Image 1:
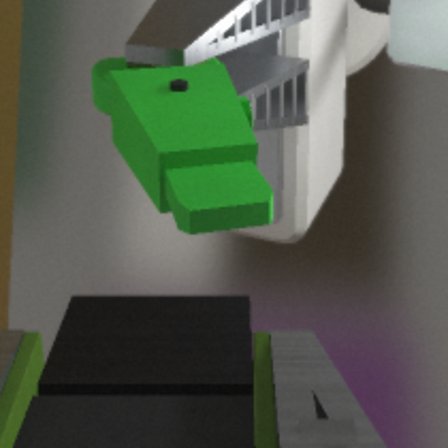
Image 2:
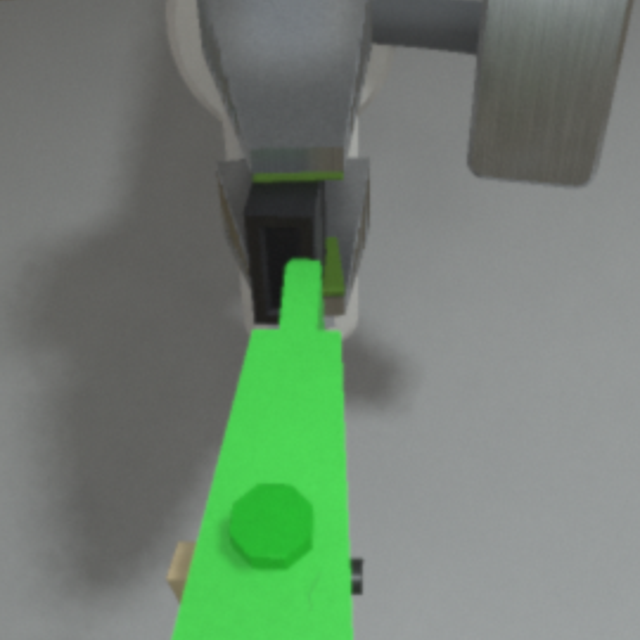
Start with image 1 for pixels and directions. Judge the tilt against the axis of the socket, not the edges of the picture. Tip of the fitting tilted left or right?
Right
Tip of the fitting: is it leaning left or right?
Right.
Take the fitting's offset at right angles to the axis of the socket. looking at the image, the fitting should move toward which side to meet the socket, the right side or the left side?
the left side
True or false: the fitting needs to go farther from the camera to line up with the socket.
True
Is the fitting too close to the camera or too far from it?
Too close
